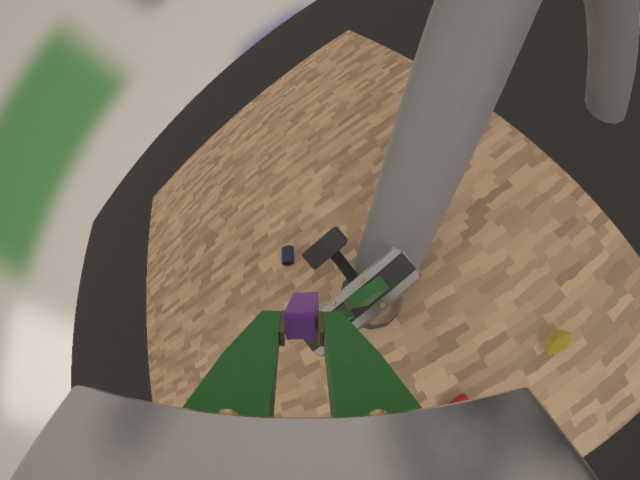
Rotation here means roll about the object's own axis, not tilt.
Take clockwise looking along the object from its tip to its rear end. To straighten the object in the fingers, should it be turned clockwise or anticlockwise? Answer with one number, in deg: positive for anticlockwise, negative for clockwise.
5
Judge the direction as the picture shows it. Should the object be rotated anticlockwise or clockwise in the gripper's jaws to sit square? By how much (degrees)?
5 degrees clockwise
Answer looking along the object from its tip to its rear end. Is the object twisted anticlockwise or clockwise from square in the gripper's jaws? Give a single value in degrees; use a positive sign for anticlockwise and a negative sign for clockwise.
-5
